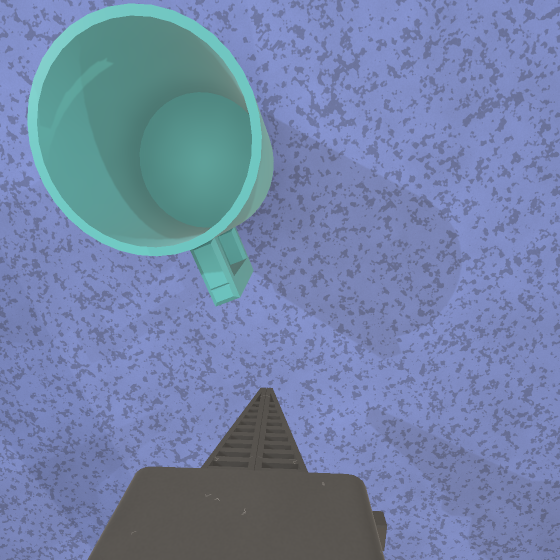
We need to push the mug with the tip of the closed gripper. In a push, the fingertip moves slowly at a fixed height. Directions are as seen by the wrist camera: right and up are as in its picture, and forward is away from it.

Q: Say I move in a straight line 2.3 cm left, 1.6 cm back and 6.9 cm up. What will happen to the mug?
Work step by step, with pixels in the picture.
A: The push goes from (266, 396) to (218, 267).
In the picture, it goes mostly up.
The center of mass is at (191, 167). Projected to the push's height, it's at (180, 164).
The push's line passes through the center of mass.
Pushing up, through the center of mass, slides it with almost no turn.
Answer: It slides along with almost no turn.

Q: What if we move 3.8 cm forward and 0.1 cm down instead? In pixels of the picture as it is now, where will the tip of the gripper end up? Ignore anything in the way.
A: (268, 378)

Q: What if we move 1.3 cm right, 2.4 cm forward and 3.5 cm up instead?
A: (290, 325)

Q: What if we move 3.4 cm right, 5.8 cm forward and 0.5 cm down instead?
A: (317, 375)

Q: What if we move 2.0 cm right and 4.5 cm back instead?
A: (311, 433)
